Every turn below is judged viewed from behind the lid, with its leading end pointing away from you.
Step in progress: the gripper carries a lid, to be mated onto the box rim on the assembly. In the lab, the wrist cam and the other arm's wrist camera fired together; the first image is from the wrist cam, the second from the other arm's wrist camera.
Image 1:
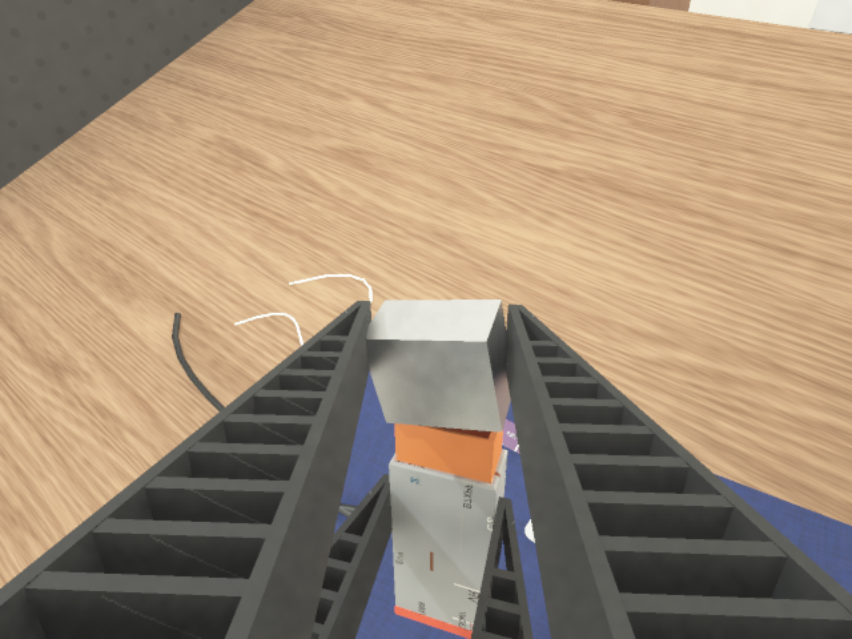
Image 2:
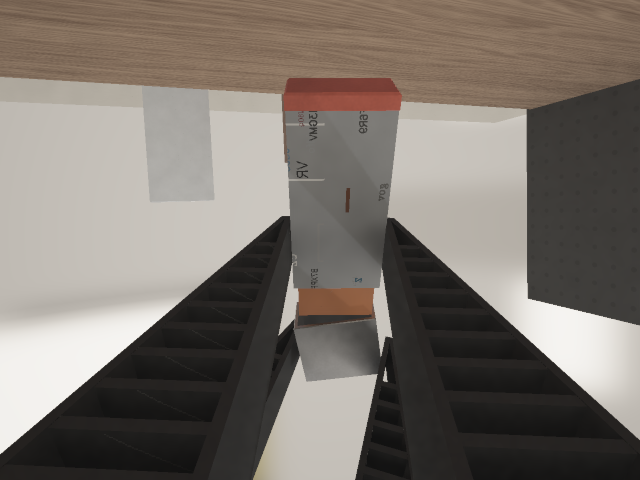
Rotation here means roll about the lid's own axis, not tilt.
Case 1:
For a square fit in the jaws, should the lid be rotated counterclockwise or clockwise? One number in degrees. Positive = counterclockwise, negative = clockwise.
16
